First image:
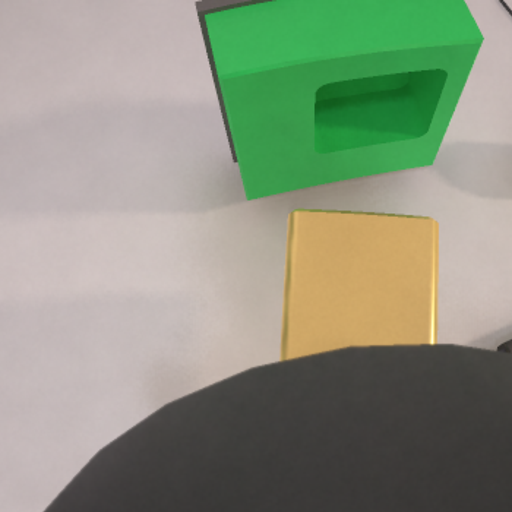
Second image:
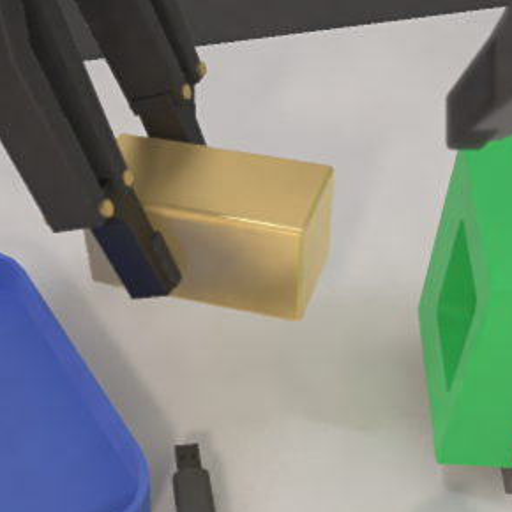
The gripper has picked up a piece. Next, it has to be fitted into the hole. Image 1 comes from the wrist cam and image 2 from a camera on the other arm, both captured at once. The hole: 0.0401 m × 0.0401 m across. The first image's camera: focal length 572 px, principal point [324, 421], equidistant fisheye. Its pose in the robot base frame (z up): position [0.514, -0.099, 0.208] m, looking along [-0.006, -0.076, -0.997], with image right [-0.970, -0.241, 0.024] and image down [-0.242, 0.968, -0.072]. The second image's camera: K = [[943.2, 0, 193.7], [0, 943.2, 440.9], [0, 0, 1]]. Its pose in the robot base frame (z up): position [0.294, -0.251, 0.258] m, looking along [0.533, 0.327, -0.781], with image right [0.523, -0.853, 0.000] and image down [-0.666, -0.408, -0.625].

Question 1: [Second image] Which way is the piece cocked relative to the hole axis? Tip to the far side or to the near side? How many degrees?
14.7° to the near side
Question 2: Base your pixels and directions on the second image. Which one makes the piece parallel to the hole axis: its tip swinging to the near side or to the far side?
far side
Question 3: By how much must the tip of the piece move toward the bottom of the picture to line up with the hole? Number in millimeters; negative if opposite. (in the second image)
17.0
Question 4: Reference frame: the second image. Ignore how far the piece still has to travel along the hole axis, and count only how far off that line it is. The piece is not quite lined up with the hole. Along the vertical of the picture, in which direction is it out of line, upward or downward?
Upward
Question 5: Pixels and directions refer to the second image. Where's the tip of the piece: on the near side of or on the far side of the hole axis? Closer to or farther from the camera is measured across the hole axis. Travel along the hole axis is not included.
far side
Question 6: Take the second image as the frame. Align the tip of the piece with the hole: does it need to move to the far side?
no
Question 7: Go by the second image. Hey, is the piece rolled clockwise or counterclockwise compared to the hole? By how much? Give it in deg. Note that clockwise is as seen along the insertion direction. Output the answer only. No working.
0.8° counterclockwise
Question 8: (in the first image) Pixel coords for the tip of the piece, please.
[359, 235]
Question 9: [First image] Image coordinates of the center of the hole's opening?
[377, 113]
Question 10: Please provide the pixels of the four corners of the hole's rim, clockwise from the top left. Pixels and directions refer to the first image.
[315, 85], [450, 67], [426, 137], [314, 155]
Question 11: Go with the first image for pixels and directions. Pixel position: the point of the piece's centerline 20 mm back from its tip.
[356, 305]
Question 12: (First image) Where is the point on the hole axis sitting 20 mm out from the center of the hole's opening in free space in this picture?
[395, 165]
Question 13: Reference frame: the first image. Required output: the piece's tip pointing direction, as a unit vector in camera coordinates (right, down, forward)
[0.04, -1.00, 0.01]
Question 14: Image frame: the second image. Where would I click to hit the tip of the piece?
[317, 245]
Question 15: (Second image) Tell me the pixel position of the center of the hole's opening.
[454, 306]
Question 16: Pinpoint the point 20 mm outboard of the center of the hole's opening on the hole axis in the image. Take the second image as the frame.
[390, 303]
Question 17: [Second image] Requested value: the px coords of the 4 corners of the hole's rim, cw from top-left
[462, 213], [478, 303], [447, 397], [435, 309]
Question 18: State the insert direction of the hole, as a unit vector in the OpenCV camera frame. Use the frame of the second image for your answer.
[1.00, 0.05, -0.04]
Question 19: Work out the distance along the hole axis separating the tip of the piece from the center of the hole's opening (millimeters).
42.9
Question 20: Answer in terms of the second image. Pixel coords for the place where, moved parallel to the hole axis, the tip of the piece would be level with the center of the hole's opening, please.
[453, 251]
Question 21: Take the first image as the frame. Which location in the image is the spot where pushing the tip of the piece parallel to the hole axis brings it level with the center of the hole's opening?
[321, 109]
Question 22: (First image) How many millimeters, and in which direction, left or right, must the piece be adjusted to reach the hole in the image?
15.7 mm, right
